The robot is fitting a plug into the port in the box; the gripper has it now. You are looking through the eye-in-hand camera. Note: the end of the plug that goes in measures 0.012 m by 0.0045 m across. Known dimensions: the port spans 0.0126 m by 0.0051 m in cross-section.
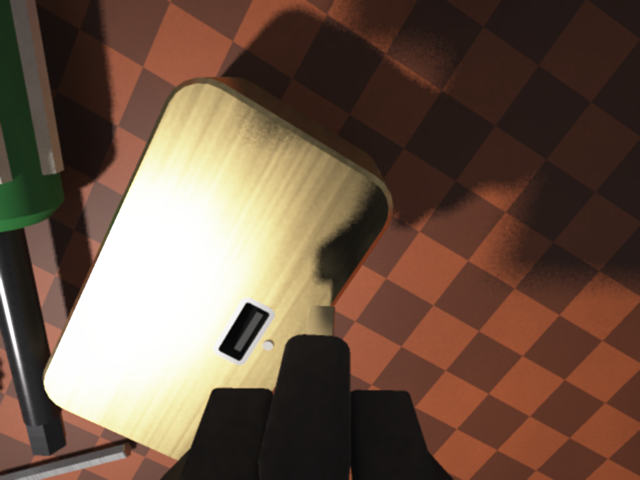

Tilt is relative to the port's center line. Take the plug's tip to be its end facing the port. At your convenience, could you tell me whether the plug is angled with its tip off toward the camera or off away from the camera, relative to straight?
Toward
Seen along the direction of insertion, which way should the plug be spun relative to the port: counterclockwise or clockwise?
It should be spun clockwise.
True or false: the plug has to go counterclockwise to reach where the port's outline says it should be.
False.
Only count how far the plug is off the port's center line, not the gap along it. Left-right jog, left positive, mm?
14.1 mm
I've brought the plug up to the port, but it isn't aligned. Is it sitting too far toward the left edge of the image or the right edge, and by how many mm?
The right edge, 14.1 mm
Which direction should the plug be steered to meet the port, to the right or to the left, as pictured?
It should be steered to the left.
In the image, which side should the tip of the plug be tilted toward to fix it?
Left
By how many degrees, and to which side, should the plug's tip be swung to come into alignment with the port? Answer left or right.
2 degrees, left
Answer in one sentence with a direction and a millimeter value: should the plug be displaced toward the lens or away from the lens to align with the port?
It should be displaced 6.6 mm away from the lens.
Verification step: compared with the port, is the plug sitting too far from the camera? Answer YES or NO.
NO
